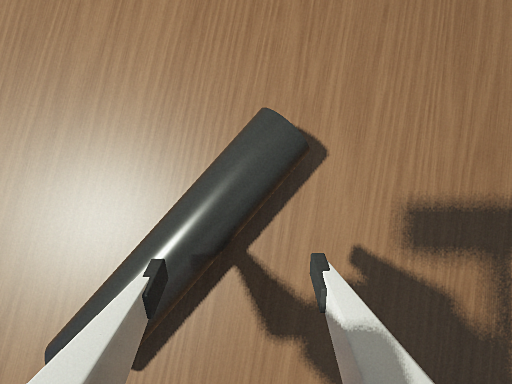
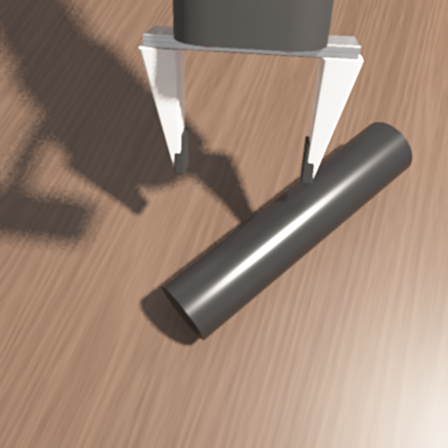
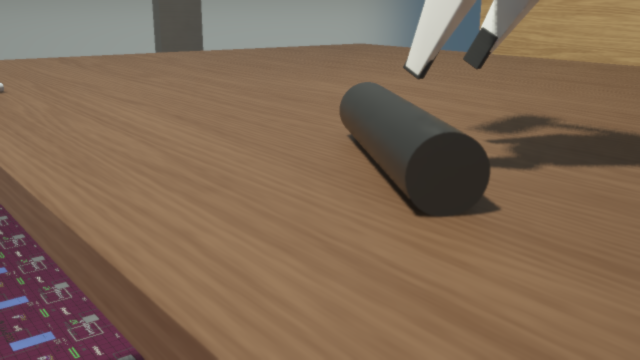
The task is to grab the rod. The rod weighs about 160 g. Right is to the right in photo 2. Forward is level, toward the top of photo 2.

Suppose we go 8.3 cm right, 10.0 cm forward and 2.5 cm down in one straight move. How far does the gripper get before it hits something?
All the way
